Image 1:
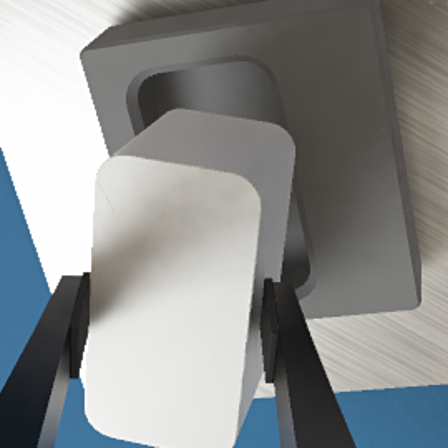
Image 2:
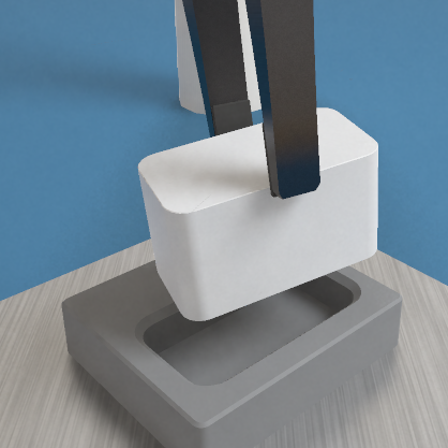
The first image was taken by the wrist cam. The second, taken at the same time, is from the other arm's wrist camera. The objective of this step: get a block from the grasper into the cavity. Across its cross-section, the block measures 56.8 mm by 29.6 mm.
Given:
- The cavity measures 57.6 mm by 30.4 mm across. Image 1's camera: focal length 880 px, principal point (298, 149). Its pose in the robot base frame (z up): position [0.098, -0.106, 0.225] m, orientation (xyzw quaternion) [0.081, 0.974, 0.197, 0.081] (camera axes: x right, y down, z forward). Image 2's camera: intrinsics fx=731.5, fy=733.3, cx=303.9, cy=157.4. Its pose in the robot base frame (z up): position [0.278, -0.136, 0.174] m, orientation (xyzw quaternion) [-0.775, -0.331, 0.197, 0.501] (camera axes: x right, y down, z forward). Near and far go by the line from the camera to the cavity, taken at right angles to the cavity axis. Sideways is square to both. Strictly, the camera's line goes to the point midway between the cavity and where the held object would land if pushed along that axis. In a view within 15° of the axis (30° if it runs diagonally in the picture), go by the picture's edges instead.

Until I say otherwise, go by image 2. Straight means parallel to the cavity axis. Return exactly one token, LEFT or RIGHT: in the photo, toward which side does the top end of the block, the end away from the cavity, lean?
LEFT
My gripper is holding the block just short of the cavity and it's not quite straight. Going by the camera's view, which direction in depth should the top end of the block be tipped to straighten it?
Away from the camera
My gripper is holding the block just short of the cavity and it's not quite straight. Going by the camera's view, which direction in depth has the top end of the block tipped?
Toward the camera
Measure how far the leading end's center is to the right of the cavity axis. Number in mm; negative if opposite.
+4.1
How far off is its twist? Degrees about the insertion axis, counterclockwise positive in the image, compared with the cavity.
-17
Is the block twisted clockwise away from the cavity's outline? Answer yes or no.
Yes
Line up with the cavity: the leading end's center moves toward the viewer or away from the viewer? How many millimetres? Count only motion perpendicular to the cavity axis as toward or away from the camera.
Toward, 3.4 mm
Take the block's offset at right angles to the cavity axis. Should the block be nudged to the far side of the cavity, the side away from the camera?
No
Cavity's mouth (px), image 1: (224, 190)
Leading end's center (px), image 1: (215, 243)
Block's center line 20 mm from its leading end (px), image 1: (188, 283)
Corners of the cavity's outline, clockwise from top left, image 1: (128, 80), (263, 60), (314, 292), (190, 304)
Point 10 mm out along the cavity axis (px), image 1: (215, 211)
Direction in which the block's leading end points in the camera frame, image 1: [0.17, -0.28, 0.94]
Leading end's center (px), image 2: (268, 256)
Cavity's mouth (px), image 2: (253, 308)
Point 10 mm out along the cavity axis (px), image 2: (253, 278)
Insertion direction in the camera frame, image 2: [-0.03, 0.91, 0.42]
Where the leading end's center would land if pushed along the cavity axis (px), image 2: (267, 301)
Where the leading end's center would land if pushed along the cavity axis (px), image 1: (229, 211)
